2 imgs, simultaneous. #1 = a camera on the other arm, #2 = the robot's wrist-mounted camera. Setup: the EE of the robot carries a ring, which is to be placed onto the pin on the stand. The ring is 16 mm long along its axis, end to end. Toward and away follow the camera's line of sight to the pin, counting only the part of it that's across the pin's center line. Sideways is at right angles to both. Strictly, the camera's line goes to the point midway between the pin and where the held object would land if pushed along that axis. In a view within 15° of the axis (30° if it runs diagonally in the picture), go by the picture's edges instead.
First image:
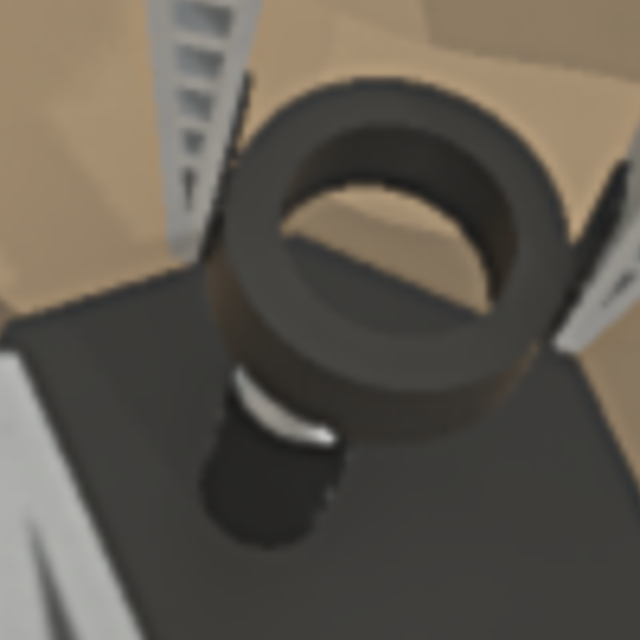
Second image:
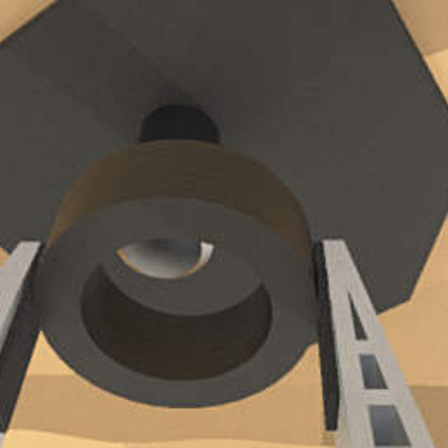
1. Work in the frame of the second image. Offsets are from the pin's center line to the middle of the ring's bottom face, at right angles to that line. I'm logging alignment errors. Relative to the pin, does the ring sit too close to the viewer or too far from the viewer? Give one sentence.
It sits too close to the viewer.
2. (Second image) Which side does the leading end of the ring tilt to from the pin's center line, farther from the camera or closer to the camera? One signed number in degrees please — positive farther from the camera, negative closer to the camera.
0
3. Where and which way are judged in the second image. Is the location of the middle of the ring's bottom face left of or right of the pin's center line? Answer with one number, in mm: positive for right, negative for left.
4
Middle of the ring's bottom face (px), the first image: (375, 290)
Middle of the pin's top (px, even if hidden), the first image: (310, 366)
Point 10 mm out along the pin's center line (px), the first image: (323, 332)
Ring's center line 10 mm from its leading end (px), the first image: (390, 253)
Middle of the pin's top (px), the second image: (162, 246)
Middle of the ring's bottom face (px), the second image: (184, 251)
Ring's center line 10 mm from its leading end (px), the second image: (180, 288)
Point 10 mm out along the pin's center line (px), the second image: (156, 280)
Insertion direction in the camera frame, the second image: [-0.01, -0.63, 0.77]
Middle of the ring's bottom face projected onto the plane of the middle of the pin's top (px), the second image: (189, 215)
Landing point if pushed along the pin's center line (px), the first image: (360, 328)
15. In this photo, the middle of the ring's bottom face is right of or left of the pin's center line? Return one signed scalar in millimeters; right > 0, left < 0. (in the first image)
4
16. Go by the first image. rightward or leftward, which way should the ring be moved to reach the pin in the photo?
leftward
